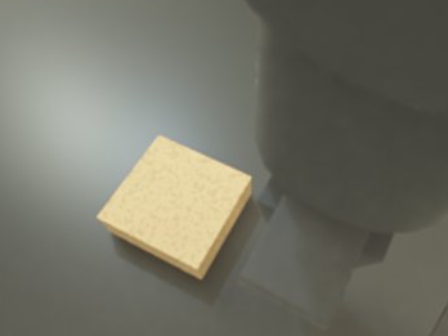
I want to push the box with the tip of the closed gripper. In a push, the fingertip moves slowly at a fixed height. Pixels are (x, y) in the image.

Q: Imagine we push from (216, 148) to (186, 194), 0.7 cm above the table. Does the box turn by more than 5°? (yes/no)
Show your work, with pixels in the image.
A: In the image, it goes mostly down.
The center of mass is at (179, 204).
The push's line passes through the center of mass.
Pushing down, through the center of mass, slides it with almost no turn.
Answer: no
